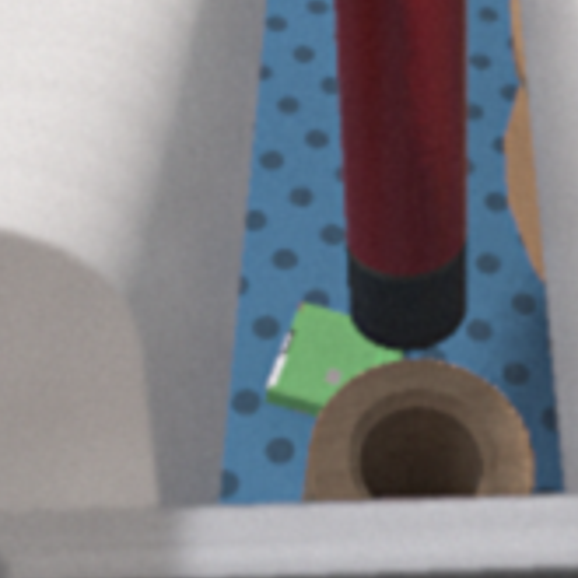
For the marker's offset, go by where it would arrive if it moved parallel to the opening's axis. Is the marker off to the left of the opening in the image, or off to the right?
It's off to the left.
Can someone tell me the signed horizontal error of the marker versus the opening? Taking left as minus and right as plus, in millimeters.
-4 mm
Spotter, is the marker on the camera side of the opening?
No
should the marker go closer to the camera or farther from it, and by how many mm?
closer to the camera, 10 mm
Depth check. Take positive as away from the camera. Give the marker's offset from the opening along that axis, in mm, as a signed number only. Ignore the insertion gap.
+10
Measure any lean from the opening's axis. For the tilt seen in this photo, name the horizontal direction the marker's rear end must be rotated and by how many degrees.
Right, 9°
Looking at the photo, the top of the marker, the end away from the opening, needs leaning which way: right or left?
right
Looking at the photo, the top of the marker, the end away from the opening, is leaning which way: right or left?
left
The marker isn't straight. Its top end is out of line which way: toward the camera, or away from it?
away
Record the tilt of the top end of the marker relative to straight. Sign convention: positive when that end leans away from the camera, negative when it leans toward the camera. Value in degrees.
5°
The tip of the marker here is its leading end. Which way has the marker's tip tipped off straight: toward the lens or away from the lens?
Toward the lens, by 5°.
